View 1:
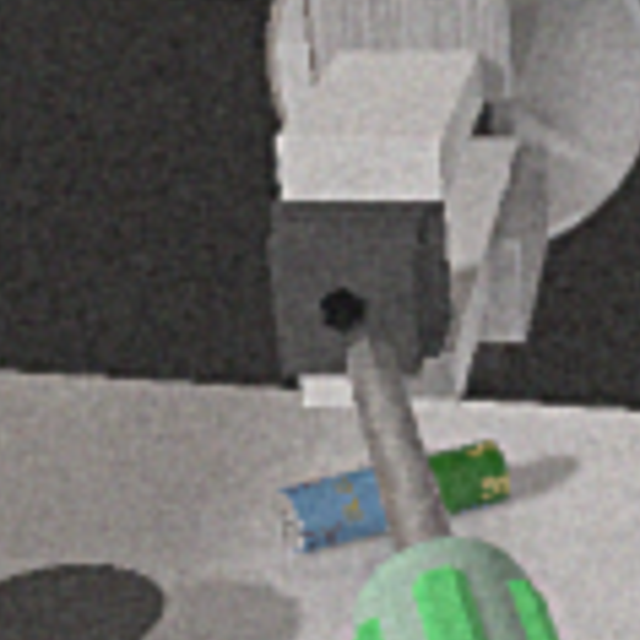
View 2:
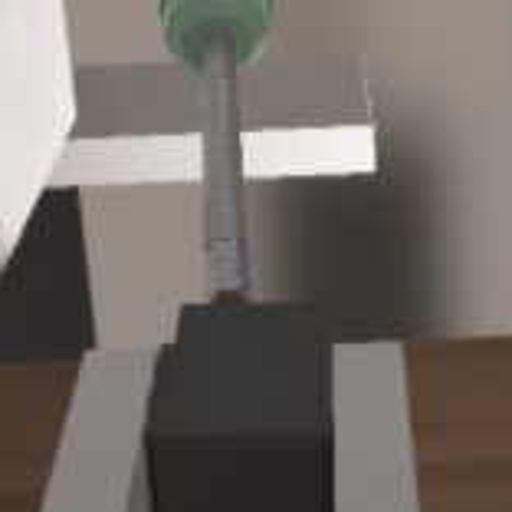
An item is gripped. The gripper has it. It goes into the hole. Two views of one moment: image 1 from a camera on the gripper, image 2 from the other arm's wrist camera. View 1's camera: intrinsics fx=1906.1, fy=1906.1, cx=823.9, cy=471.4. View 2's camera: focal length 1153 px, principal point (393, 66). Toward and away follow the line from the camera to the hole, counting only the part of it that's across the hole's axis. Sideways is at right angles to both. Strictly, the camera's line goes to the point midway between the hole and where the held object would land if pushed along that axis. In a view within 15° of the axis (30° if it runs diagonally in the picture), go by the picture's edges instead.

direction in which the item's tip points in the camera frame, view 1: [-0.33, -0.49, 0.81]

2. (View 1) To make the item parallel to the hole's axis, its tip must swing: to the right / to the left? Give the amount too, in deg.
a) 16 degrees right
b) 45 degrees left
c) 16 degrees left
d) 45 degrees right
a

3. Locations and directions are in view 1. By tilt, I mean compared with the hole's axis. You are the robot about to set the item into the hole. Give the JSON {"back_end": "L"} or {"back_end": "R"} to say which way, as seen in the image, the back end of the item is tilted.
{"back_end": "R"}
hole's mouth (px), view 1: (344, 311)
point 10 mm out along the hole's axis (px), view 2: (256, 313)
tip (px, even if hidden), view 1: (368, 357)

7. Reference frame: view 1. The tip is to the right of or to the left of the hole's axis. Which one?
right

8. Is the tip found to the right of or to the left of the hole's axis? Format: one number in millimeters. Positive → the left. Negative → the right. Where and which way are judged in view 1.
-5
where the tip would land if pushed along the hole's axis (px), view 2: (225, 333)
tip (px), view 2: (228, 303)
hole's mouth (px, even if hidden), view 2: (253, 355)
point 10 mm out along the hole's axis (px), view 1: (331, 338)
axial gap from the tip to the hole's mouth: 7 mm
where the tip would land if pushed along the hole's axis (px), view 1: (376, 337)

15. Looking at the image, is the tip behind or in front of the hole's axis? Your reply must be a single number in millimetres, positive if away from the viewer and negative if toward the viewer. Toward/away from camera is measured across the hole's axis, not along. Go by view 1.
2
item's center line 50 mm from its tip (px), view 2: (219, 80)
